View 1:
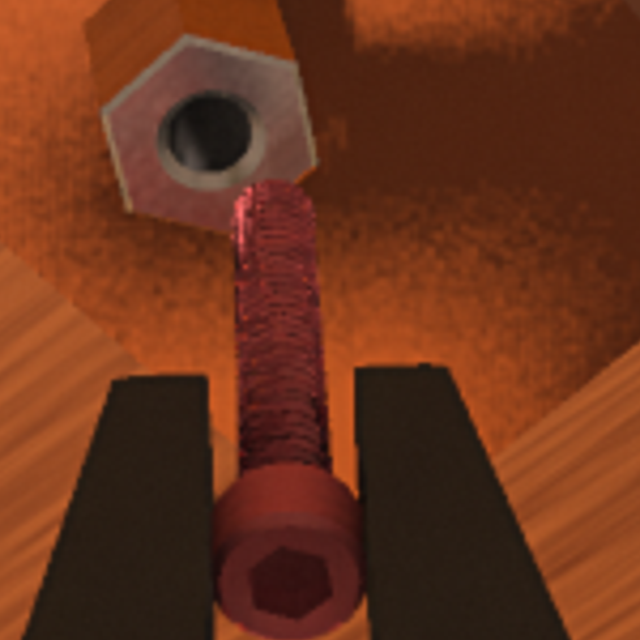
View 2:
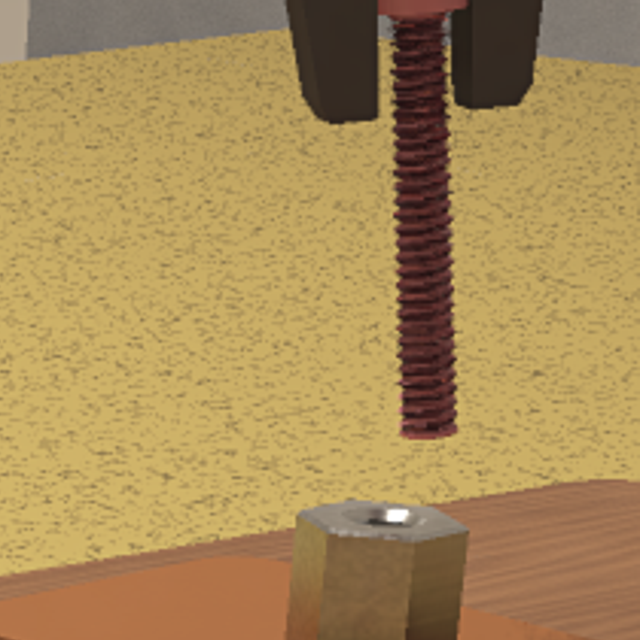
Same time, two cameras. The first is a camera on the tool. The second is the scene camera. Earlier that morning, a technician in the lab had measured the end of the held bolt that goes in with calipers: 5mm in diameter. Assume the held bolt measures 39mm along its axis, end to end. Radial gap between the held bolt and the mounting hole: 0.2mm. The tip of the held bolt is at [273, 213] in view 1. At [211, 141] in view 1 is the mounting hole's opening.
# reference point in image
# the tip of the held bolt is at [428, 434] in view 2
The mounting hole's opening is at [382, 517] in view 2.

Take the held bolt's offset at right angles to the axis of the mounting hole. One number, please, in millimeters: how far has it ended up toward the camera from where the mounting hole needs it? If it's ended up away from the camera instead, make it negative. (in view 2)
+0.7 mm
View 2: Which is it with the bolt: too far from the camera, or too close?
Too close to the camera, 0.7 mm.
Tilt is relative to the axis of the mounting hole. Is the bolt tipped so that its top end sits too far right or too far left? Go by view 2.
left
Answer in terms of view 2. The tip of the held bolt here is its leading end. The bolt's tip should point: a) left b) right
a
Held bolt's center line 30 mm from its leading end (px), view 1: [285, 479]
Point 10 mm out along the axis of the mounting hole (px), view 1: [231, 218]
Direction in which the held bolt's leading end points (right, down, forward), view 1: [-0.05, -0.58, 0.81]
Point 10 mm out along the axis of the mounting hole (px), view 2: [394, 399]
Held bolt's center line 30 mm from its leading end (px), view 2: [419, 67]
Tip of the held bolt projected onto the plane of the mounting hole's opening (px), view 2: [419, 521]
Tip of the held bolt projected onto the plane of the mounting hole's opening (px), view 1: [257, 156]
